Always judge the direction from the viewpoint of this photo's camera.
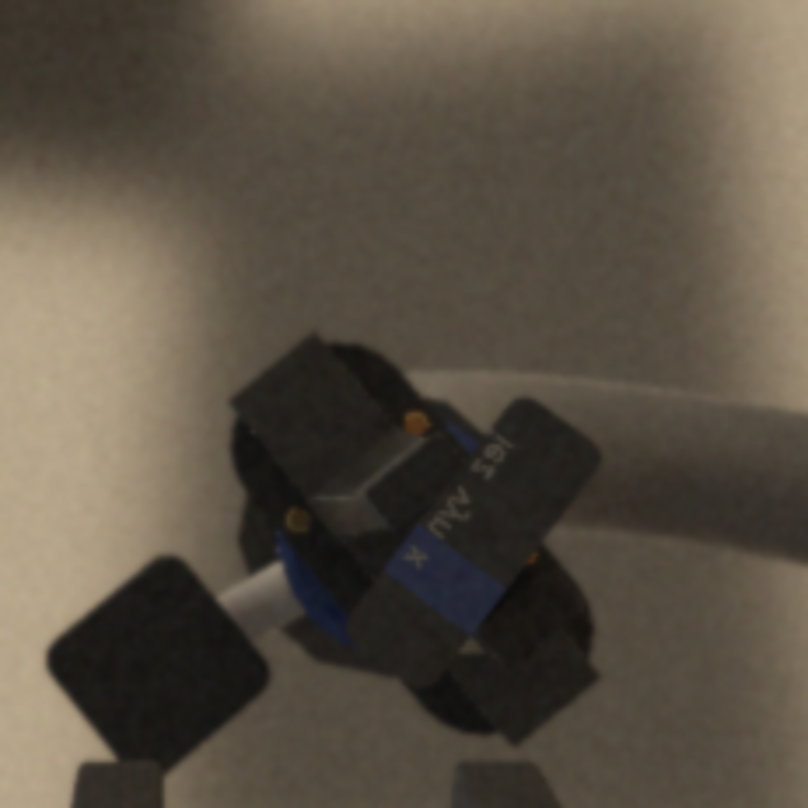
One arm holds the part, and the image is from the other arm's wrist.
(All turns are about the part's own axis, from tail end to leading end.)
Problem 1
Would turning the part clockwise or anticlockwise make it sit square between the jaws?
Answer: clockwise
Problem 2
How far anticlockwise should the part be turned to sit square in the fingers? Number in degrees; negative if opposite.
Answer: -14
